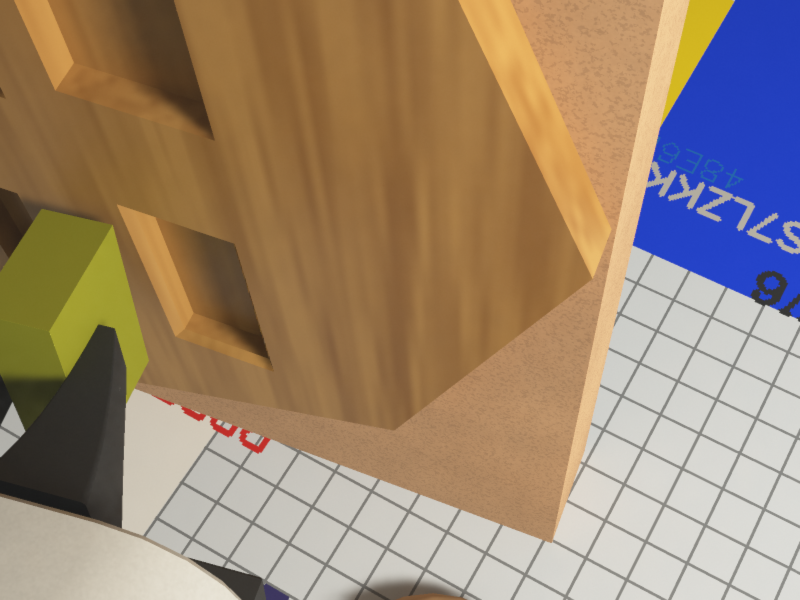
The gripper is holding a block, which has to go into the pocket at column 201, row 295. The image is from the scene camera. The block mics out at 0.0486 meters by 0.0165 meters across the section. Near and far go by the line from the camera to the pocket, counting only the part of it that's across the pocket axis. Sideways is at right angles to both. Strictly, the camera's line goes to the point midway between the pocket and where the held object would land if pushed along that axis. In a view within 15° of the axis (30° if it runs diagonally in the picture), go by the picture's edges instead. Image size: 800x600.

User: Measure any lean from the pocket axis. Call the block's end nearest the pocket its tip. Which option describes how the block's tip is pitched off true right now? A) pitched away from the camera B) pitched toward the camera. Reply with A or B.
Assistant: A
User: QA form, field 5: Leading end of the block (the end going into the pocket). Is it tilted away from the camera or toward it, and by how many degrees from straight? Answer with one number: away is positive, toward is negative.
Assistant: 12°
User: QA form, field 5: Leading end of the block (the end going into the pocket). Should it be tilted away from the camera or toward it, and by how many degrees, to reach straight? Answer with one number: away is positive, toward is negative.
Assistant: -12°
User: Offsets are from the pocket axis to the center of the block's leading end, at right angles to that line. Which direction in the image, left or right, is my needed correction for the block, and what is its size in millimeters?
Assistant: Right, 20.6 mm
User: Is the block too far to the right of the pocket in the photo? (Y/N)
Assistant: N
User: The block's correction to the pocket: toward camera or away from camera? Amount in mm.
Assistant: Toward camera, 11.0 mm.
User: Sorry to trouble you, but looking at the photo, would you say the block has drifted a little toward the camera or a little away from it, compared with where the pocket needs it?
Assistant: away
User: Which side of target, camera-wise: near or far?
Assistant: Far.
